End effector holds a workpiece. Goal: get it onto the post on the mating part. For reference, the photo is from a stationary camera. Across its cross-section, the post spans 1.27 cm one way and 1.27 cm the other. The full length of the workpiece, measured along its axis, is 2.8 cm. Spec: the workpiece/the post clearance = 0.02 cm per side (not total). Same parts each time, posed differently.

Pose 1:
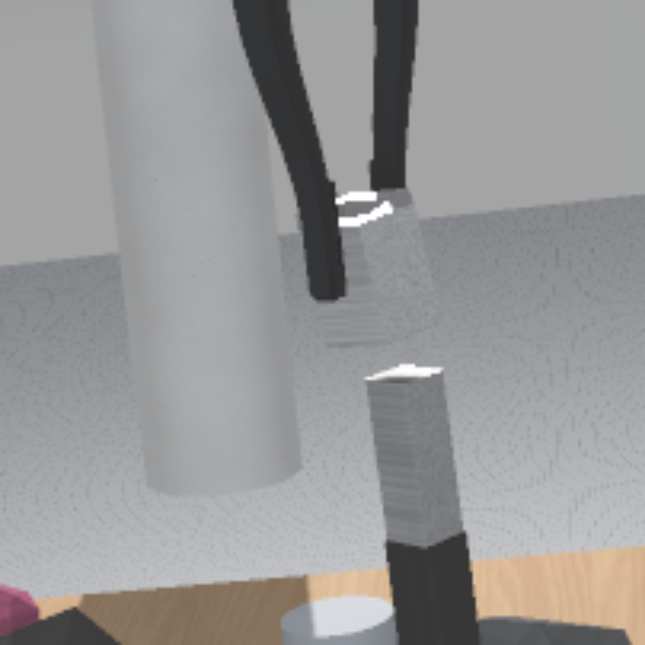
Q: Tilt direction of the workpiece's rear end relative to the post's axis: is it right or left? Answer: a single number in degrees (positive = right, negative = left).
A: -5
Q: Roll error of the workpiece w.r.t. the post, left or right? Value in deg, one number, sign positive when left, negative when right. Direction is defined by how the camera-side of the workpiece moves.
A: -18

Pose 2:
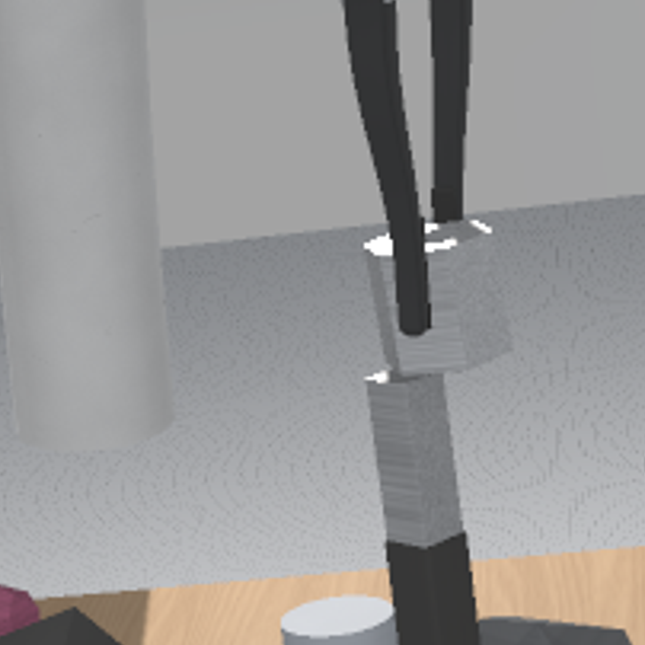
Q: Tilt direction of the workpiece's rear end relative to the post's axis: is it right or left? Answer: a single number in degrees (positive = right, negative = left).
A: -3
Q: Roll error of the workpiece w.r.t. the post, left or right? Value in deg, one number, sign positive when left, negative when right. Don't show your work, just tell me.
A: -29

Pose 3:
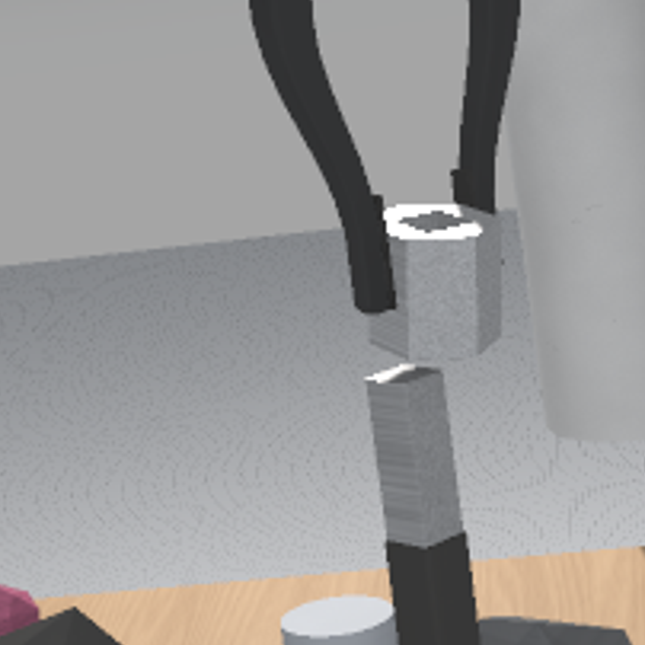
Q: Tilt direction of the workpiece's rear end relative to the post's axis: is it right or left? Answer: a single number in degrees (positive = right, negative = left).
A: 6
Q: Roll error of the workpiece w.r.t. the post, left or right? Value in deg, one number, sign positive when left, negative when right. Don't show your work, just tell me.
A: 10

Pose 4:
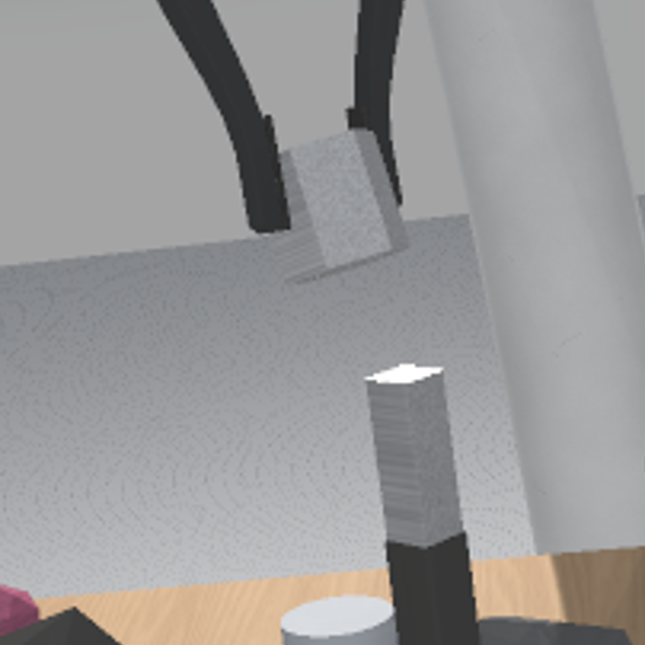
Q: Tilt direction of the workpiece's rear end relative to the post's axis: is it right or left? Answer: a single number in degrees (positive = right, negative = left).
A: -10
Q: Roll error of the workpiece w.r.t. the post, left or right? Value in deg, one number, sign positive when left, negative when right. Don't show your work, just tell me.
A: 0

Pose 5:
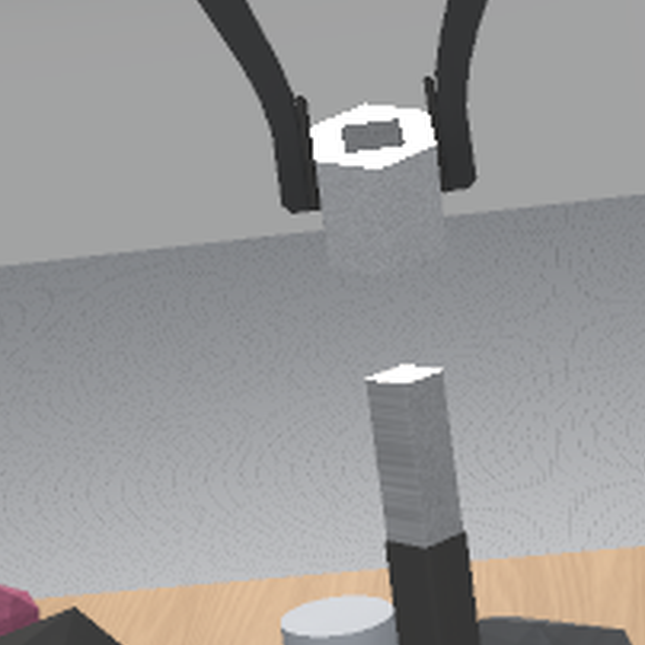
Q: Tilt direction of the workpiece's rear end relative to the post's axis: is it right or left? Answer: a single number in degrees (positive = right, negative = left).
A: 1

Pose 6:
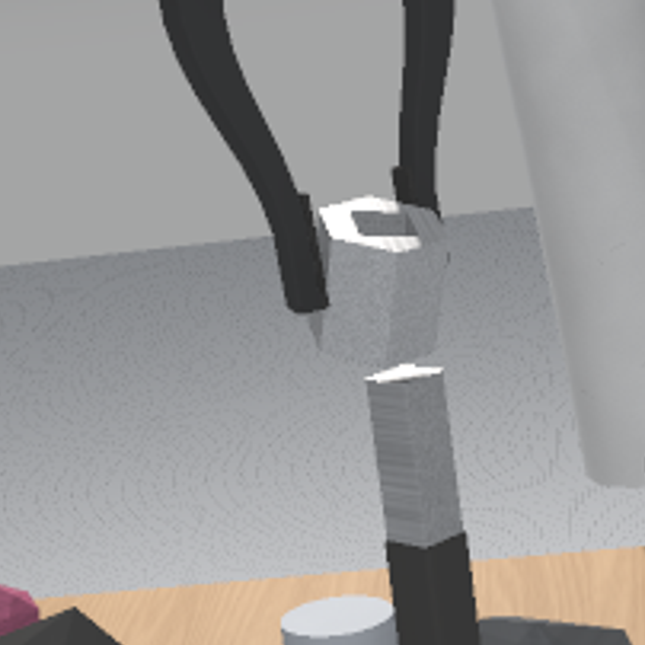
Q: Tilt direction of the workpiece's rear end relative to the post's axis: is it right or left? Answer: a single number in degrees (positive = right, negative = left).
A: 13
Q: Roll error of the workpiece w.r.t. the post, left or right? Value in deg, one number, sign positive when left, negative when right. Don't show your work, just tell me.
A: 33

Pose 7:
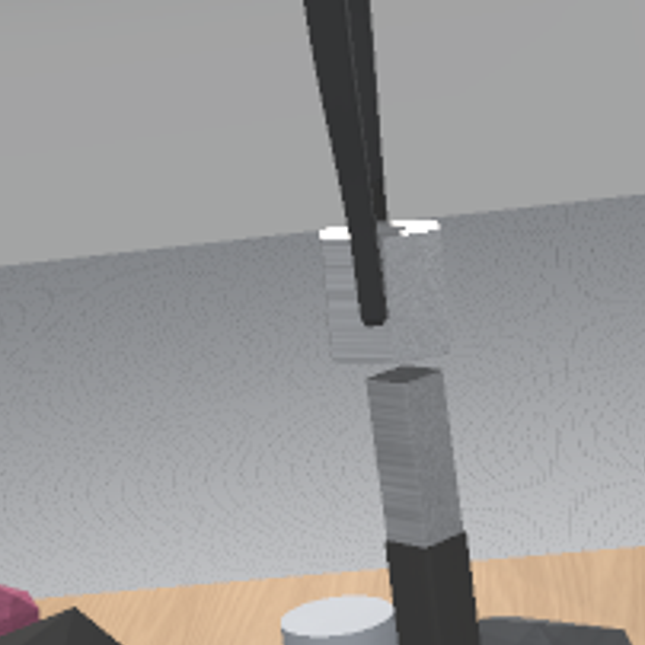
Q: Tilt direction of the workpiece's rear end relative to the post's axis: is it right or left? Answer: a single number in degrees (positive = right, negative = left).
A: 3
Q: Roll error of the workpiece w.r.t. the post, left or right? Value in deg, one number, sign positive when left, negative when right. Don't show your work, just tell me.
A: -18
